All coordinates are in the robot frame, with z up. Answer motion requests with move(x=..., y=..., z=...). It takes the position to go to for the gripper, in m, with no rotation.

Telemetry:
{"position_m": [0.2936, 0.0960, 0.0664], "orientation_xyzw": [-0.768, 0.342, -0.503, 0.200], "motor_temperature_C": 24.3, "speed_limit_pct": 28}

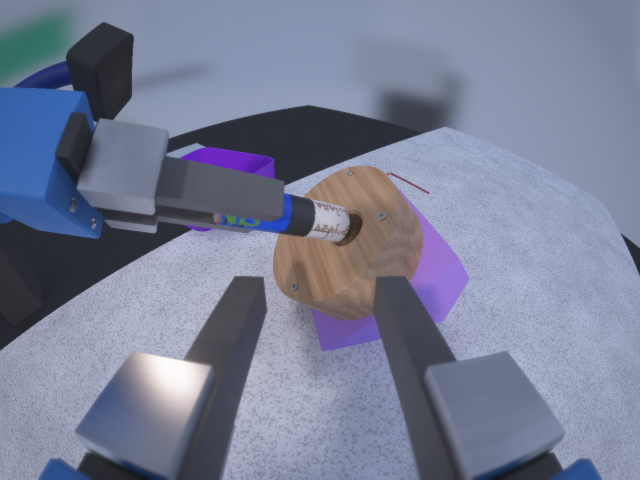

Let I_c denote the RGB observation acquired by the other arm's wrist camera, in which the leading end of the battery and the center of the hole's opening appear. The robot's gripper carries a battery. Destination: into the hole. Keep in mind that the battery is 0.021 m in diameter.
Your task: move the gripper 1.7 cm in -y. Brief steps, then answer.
Now at [0.2936, 0.0960, 0.0664]
Move by [0.0000, -0.0170, 0.0000]
x: 0.2936 + 0.0000 = 0.2936
y: 0.0960 - 0.0170 = 0.0790
z: 0.0664 + 0.0000 = 0.0664
Final answer: move(x=0.2936, y=0.0790, z=0.0664)
